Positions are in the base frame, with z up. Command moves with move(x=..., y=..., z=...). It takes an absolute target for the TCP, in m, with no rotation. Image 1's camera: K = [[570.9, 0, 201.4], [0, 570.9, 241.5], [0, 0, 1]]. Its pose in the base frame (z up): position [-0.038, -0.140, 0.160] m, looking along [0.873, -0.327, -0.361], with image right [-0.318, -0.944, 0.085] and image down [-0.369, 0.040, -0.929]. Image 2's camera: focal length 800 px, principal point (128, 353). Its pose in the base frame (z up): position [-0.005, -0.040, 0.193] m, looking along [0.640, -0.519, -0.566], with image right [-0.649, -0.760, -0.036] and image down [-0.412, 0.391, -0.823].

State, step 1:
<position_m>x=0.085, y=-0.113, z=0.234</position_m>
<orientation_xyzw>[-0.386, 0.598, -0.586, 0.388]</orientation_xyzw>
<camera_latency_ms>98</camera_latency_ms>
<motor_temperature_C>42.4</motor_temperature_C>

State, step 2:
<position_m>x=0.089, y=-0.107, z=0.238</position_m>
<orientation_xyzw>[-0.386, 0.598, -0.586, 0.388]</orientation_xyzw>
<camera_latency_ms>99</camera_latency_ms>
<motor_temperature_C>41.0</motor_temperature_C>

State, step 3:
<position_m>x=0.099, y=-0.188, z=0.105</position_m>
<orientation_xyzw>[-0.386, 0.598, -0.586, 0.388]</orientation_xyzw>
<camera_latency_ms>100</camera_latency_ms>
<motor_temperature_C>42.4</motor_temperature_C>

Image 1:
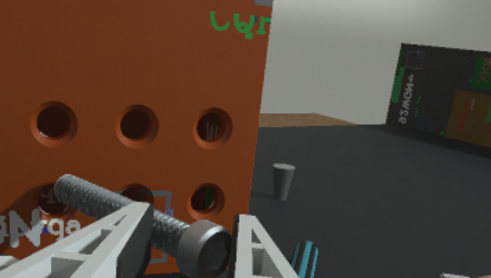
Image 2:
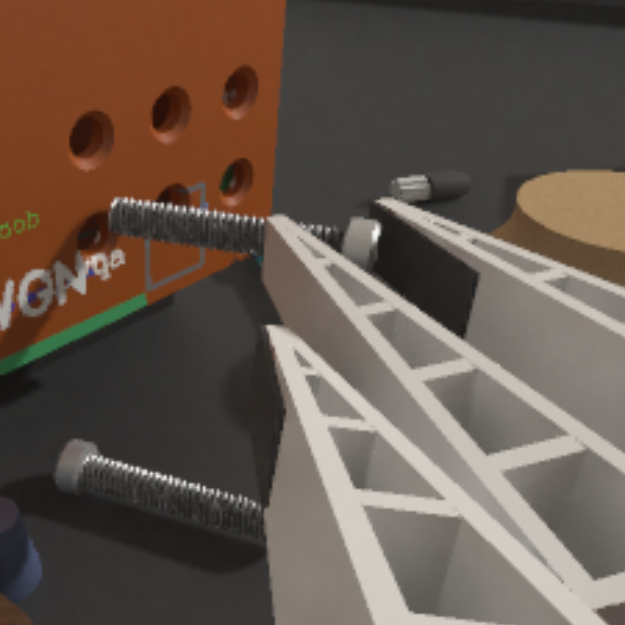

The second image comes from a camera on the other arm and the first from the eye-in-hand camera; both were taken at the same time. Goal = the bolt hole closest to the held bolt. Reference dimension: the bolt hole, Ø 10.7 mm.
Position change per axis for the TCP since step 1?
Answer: x=0.014, y=-0.075, z=-0.129
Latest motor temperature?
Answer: 42.4 C
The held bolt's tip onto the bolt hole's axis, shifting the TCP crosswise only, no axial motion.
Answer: move(x=0.099, y=-0.185, z=0.098)
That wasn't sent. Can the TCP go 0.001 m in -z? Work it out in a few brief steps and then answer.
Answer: Now at x=0.099, y=-0.188, z=0.105
Move by x=0.000, y=0.000, z=-0.001
x: 0.099 + 0.000 = 0.099
y: -0.188 + 0.000 = -0.188
z: 0.105 - 0.001 = 0.104
Answer: move(x=0.099, y=-0.188, z=0.104)
